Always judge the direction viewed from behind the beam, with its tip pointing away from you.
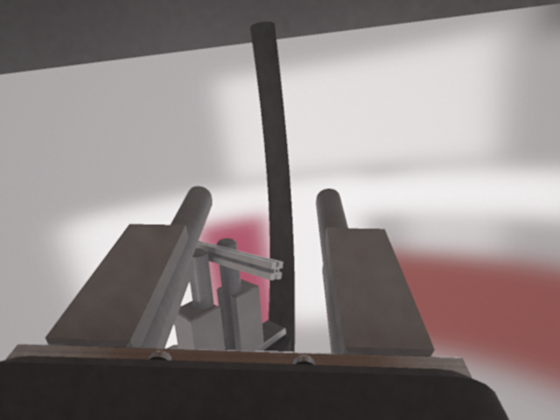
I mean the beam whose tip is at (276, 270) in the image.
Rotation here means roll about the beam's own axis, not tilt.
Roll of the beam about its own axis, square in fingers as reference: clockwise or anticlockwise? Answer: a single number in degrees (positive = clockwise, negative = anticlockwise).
-17.8
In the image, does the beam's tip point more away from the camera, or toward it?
Toward
